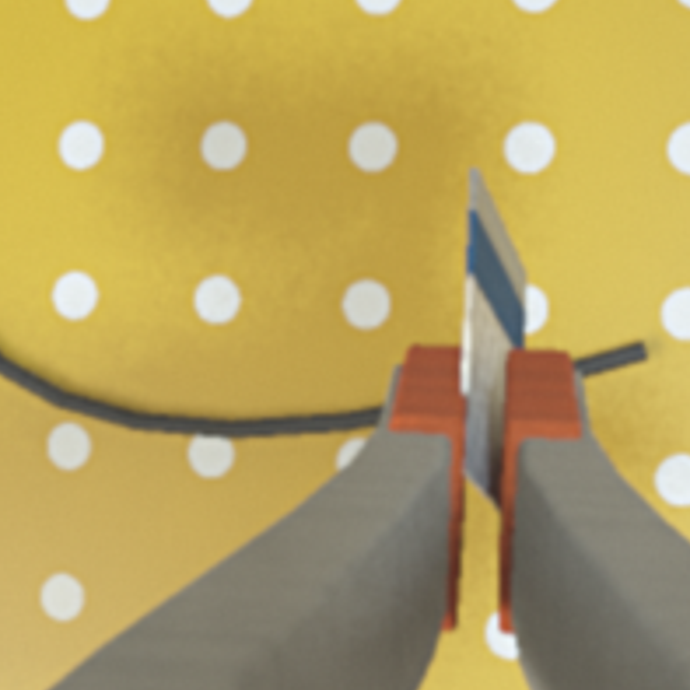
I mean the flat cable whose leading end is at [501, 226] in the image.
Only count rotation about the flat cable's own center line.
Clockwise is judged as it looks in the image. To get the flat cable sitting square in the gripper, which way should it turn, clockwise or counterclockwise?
Clockwise
